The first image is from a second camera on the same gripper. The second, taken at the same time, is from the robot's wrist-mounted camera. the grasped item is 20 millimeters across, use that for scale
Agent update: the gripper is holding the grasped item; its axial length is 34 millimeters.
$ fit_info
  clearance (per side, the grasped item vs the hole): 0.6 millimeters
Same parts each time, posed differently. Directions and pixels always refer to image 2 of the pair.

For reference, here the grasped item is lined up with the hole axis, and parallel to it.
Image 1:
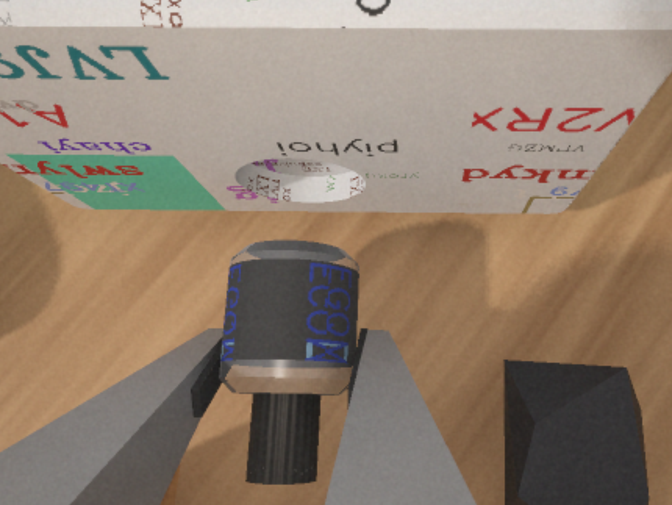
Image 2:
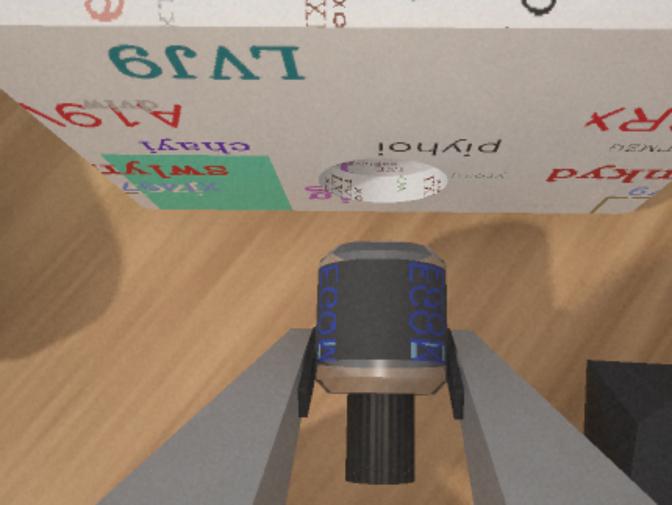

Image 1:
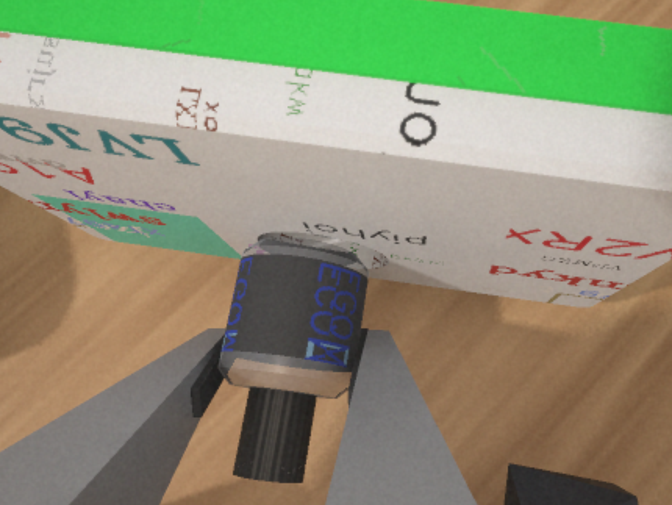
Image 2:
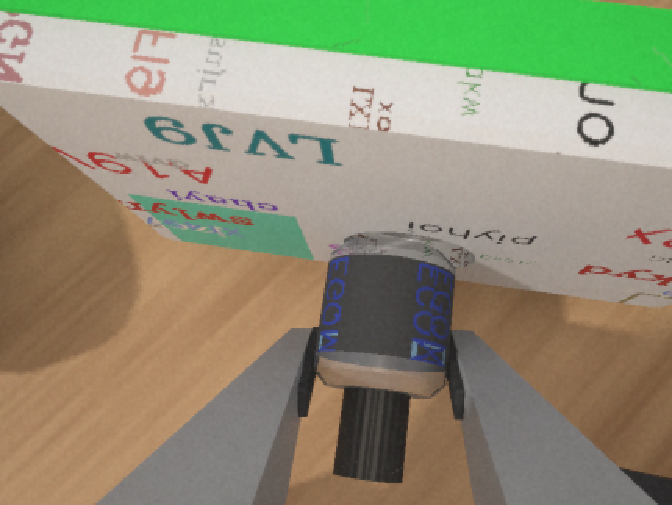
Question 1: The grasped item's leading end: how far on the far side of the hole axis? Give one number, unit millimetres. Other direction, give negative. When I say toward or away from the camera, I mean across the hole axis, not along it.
0.0
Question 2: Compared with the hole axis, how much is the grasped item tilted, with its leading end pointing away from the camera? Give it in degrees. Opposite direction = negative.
2
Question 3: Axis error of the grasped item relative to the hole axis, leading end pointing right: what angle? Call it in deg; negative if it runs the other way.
-1
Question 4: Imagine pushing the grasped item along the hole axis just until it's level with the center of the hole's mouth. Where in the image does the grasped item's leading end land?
(394, 249)
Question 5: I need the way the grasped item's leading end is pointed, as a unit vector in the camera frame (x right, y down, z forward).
[0.12, -0.94, 0.31]

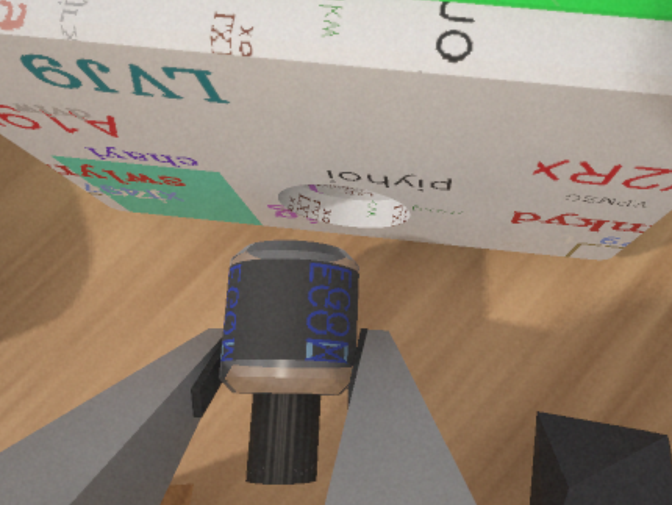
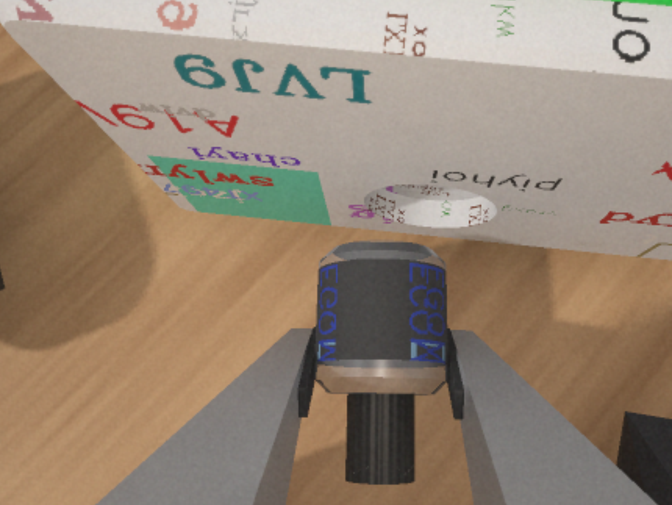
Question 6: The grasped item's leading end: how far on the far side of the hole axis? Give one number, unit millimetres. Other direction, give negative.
1.5
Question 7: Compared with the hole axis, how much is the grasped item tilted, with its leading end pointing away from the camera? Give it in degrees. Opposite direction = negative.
0
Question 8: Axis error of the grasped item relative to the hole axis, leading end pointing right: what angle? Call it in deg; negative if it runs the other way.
-5
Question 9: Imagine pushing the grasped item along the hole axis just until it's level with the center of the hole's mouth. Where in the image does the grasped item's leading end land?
(387, 206)
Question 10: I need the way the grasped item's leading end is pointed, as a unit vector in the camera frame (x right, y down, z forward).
[0.01, -0.96, 0.29]

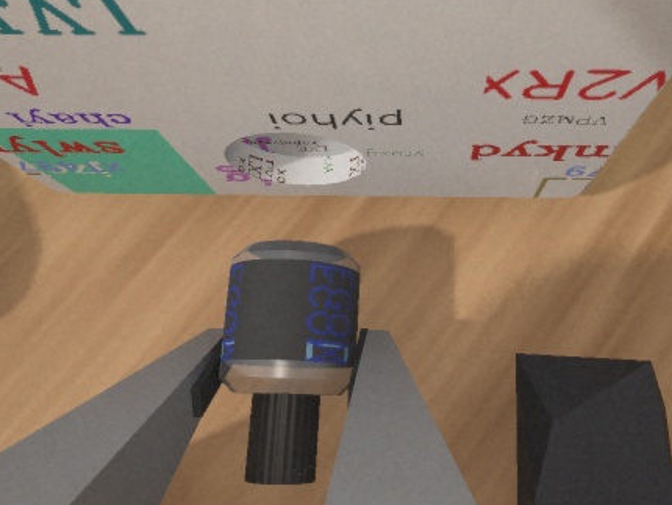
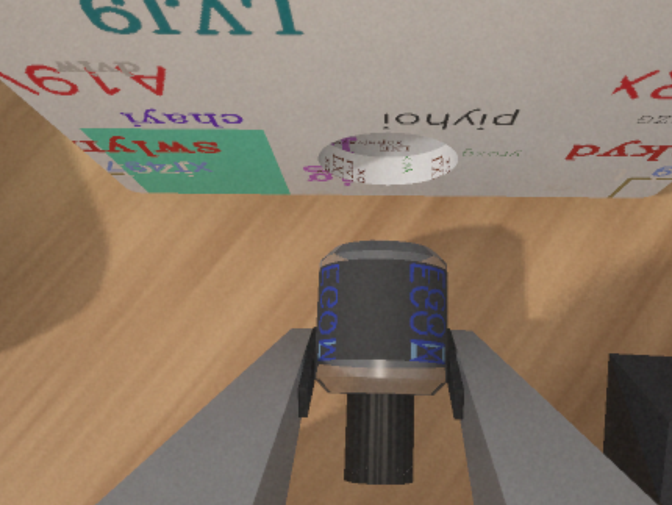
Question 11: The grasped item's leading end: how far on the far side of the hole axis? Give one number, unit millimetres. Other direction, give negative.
8.3
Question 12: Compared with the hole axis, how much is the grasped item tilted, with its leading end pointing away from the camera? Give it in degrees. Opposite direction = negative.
0
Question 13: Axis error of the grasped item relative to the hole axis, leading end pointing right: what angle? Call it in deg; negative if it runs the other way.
1
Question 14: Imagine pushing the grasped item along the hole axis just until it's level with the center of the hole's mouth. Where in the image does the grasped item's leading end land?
(384, 180)
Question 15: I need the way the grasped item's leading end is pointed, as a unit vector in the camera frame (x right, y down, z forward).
[0.03, -0.96, 0.28]

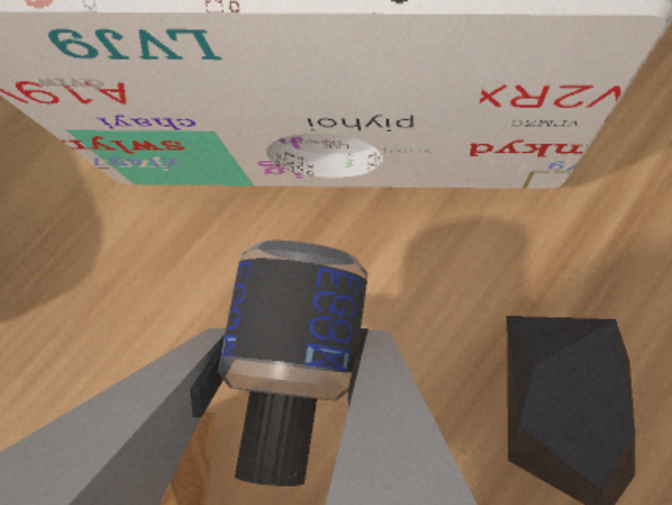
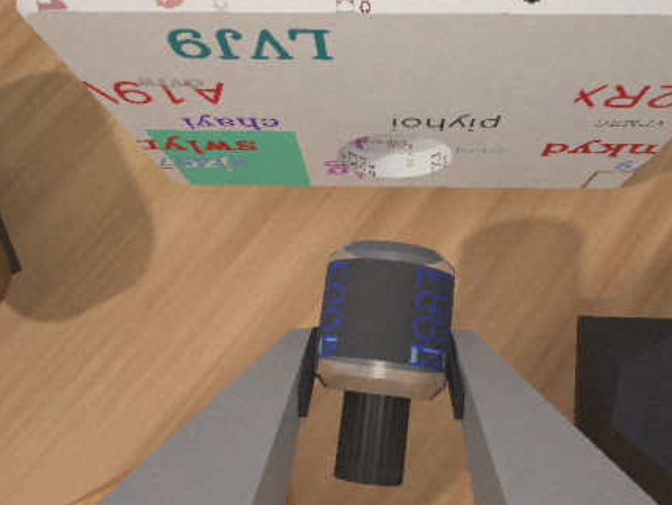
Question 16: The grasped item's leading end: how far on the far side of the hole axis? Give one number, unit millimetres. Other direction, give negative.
-10.2
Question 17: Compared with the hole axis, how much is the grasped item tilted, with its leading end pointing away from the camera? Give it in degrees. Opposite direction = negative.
-1
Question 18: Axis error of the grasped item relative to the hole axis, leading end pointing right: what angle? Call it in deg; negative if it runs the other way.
6
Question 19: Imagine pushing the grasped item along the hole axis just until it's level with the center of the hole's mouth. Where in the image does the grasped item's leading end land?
(393, 134)
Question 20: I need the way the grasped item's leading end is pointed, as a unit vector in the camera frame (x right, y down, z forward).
[0.12, -0.96, 0.27]
